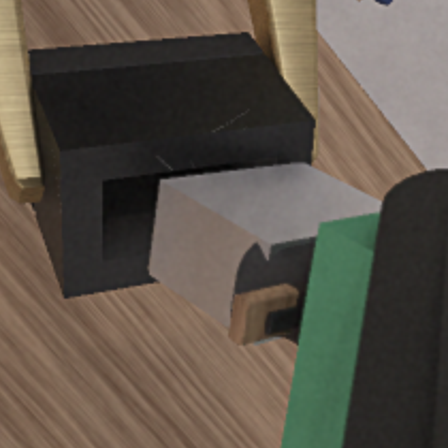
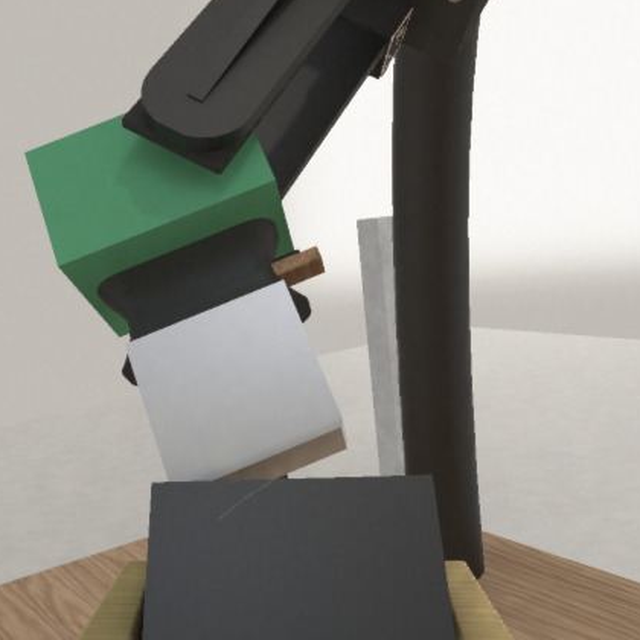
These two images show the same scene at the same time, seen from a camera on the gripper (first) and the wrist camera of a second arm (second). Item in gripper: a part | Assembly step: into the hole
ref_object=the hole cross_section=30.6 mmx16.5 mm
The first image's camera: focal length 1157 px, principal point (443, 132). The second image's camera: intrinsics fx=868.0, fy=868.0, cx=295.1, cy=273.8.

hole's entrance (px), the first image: (191, 208)
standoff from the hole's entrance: 7 mm
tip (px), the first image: (225, 213)
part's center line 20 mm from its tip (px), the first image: (302, 257)

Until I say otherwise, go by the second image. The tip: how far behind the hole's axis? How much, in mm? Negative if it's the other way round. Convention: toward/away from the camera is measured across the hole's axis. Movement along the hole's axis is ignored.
-3

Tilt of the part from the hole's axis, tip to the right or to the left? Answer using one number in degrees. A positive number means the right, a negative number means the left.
19

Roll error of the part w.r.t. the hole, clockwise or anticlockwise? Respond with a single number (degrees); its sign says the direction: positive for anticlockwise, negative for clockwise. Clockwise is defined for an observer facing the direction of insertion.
-11
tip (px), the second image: (267, 470)

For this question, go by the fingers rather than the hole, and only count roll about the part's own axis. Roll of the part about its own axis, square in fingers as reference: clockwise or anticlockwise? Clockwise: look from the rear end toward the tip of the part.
clockwise
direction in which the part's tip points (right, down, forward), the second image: [0.36, 0.83, -0.43]
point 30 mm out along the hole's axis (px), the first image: (247, 312)
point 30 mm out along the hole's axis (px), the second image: (284, 359)
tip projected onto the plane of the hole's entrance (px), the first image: (213, 192)
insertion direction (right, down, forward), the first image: [-0.45, -0.49, 0.74]
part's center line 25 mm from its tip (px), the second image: (220, 344)
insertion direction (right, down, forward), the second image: [0.04, 0.81, -0.58]
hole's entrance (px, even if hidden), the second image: (290, 513)

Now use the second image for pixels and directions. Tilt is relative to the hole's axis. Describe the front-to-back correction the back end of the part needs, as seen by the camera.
Leaning away from the camera

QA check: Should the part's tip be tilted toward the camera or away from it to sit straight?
The tip should be tilted 8° toward the camera.
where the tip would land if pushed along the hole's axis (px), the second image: (267, 508)
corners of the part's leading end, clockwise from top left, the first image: (160, 179), (296, 162), (283, 242), (148, 268)

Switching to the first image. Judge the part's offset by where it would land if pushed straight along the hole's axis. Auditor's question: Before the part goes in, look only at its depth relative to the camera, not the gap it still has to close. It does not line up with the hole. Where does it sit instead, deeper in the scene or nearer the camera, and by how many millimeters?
Nearer the camera, 1 mm

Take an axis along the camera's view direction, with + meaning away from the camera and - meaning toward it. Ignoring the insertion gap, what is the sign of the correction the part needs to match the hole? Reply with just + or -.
+

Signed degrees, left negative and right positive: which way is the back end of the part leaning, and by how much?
+20°

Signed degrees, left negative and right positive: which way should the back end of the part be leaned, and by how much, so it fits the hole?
-20°
